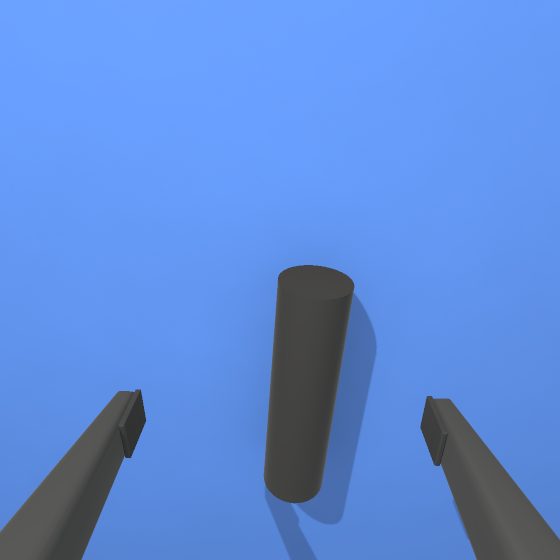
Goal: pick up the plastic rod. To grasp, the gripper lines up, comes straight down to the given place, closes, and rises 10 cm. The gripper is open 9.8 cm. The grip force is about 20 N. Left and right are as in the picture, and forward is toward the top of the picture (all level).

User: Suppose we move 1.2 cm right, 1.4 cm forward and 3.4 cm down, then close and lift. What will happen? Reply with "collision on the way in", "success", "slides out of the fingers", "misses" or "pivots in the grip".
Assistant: slides out of the fingers
